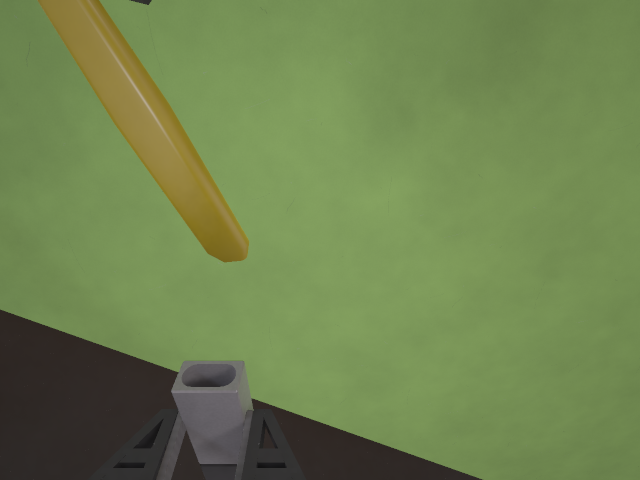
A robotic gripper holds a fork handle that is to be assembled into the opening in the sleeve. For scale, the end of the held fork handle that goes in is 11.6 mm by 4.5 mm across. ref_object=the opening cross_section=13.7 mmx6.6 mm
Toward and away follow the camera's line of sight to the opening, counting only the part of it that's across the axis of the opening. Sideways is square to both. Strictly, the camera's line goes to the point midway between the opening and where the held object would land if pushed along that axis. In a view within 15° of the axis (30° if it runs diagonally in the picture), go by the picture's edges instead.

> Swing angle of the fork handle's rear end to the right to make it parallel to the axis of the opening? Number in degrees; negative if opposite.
19
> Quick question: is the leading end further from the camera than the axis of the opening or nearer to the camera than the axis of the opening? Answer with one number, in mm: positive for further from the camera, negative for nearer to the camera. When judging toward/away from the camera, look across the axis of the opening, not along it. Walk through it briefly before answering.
Leading end at [235, 257], opening at [209, 375]
Gap along the axis ≈ 26.6 mm
Pushed straight in, it lands at [247, 332]
Its miss has a component of 30.0 px further from the camera
Scale that way ≈ 2.84 px/mm
Offset = 30.0 / 2.84 = 10.6 mm
So: 10.6
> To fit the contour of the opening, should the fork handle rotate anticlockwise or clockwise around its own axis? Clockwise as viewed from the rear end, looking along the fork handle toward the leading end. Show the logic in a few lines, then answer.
Across its leading end, its midline runs from [223, 258] to [247, 256]
Matched to the opening, that would run from [222, 260] to [247, 254]
So it's rolled about 10° clockwise
So: anticlockwise
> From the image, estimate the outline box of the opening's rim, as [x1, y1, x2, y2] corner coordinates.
[181, 364, 236, 386]
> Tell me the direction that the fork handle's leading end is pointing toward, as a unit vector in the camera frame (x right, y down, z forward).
[0.28, 0.72, 0.64]
